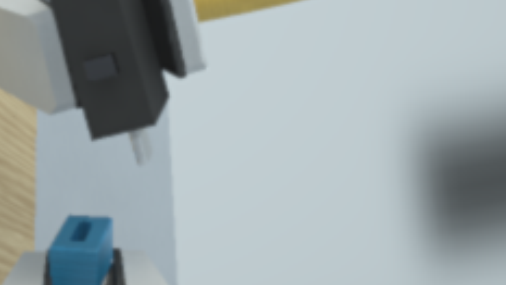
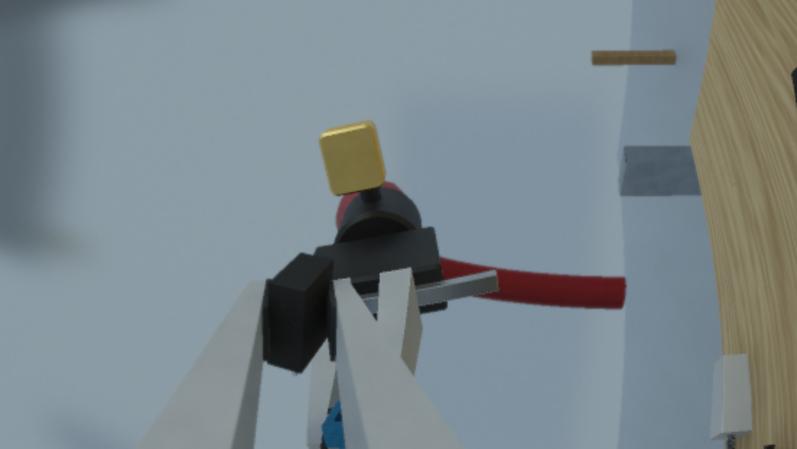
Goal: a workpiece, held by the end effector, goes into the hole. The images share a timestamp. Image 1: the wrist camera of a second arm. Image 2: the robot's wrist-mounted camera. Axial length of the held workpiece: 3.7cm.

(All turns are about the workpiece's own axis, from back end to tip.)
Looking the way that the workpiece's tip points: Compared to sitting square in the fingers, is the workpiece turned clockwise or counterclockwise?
Clockwise

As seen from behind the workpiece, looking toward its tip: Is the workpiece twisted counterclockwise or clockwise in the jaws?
Clockwise

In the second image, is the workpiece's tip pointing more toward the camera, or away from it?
Away
